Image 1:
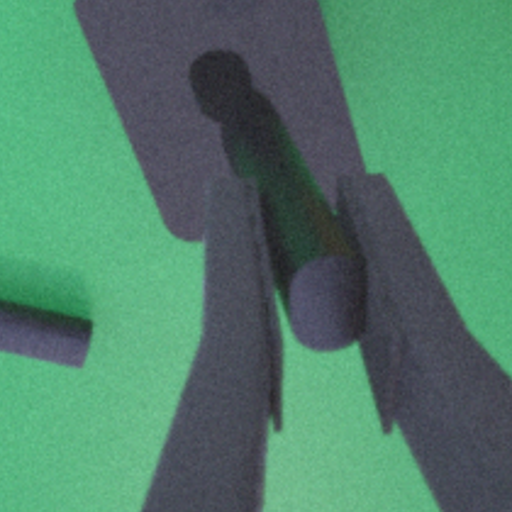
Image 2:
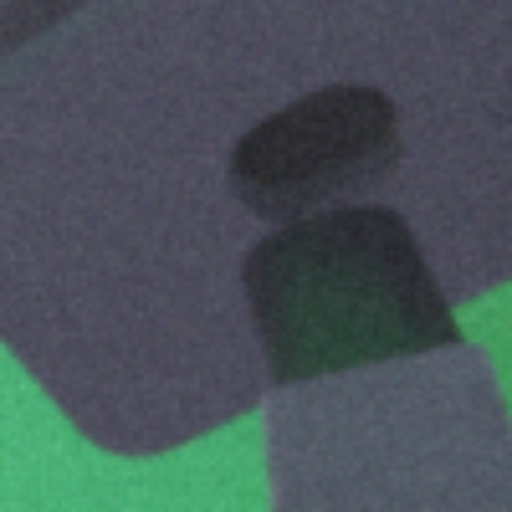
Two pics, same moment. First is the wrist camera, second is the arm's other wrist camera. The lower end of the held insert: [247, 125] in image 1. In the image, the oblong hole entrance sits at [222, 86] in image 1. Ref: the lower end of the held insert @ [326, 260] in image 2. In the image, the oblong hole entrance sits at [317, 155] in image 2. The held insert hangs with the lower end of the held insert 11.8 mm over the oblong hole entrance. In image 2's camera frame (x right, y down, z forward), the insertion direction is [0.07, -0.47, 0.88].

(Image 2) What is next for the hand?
Tilt the held insert's back end 5° to the left and 5° nearer to the camera, pivoting on its tip. Twist it 15° anticlockwise, as seen from its back end. Move the held insert 1.6 mm to the right and 3.4 mm nearer to the camera. Then slide it straight in.
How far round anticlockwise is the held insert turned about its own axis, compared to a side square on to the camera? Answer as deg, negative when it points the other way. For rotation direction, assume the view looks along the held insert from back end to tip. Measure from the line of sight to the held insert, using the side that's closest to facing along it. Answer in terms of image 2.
-3
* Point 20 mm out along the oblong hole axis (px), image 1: [234, 144]
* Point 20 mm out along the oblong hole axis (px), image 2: [351, 278]
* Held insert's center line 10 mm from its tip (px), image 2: [356, 333]
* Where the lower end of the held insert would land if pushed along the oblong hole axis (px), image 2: [308, 190]
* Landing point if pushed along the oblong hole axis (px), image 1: [239, 93]
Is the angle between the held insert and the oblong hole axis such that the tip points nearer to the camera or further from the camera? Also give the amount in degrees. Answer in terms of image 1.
Further, 4°
